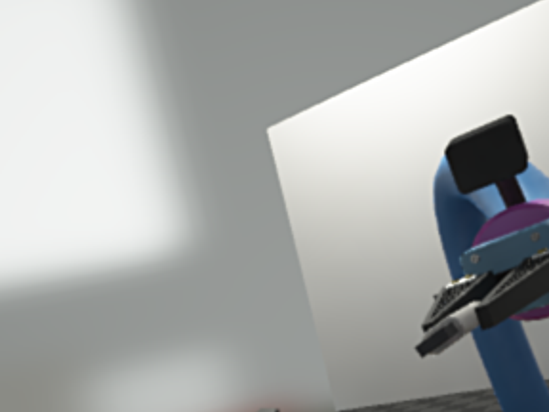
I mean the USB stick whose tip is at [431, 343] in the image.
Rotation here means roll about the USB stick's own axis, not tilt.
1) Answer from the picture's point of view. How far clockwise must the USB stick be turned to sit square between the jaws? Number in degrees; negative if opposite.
17.7

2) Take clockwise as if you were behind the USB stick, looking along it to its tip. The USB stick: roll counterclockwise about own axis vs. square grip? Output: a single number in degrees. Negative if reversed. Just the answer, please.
-17.7

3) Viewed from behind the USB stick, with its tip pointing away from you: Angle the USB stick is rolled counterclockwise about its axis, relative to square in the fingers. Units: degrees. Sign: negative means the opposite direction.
-17.7

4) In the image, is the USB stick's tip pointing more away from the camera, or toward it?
toward

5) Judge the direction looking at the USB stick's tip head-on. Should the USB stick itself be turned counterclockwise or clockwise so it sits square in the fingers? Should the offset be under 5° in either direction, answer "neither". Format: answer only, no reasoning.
clockwise
